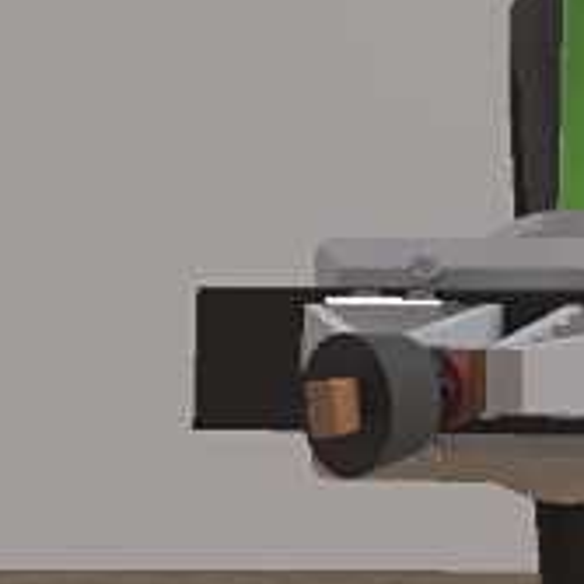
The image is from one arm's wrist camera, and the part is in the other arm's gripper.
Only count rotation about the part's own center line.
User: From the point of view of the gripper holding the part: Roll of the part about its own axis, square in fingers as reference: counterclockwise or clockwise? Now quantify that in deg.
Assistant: Clockwise, 7°
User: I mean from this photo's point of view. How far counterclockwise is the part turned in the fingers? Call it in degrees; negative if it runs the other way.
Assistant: 7
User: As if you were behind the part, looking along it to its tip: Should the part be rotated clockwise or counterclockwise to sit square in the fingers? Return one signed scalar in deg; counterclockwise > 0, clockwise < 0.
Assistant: 7
